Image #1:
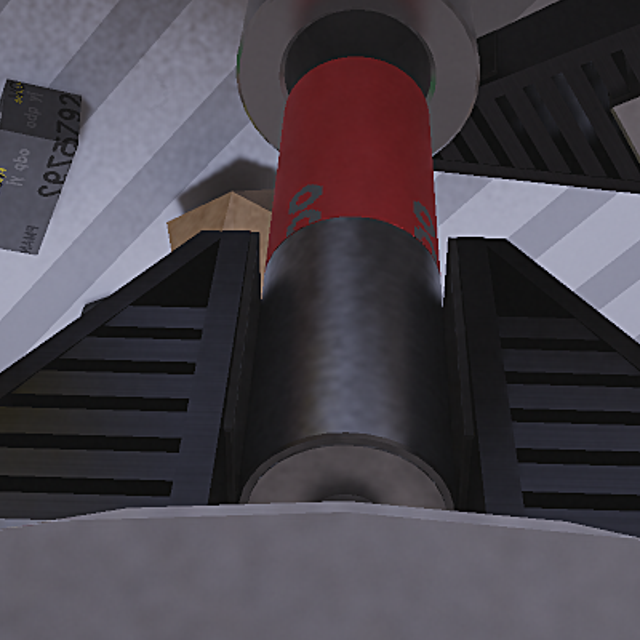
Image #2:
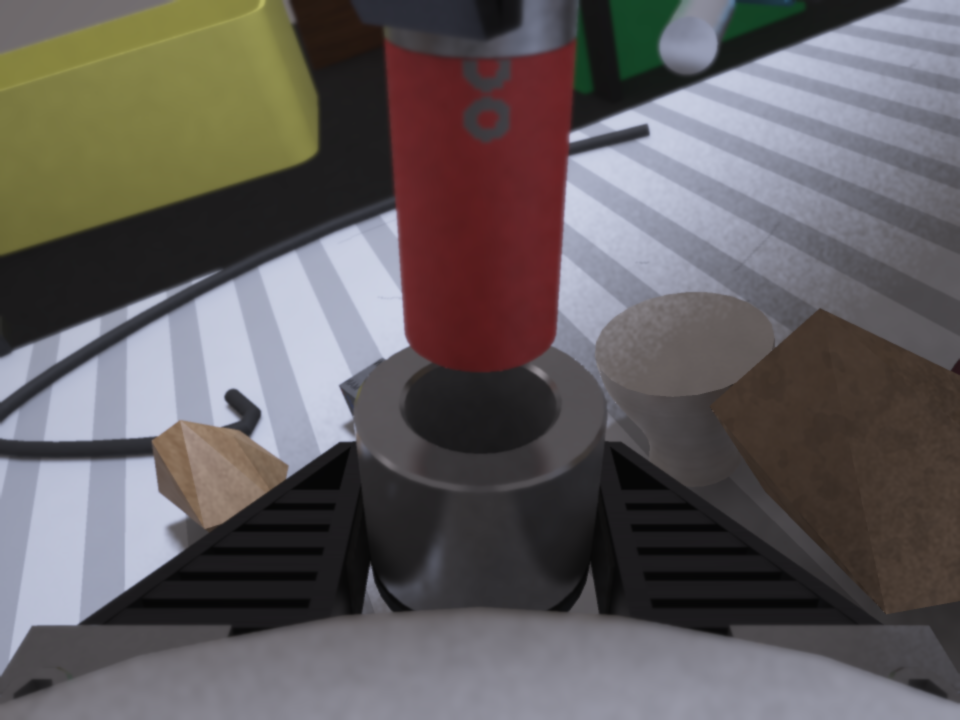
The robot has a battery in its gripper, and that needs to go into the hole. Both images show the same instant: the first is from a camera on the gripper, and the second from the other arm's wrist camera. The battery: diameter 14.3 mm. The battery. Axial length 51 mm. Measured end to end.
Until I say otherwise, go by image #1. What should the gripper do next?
It's lined up and straight, so push it straight in.
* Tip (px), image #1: (356, 118)
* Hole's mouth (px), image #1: (357, 78)
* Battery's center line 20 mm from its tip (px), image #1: (353, 240)
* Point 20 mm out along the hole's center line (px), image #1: (354, 185)
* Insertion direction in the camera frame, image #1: [0.03, -0.50, 0.86]
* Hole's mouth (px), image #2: (480, 399)
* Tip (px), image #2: (480, 330)
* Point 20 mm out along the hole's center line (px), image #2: (480, 215)
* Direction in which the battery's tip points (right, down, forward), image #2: [0.00, 0.81, 0.58]
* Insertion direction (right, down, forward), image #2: [0.00, 0.81, 0.58]
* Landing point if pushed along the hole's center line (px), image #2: (480, 399)
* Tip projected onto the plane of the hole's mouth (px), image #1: (357, 78)
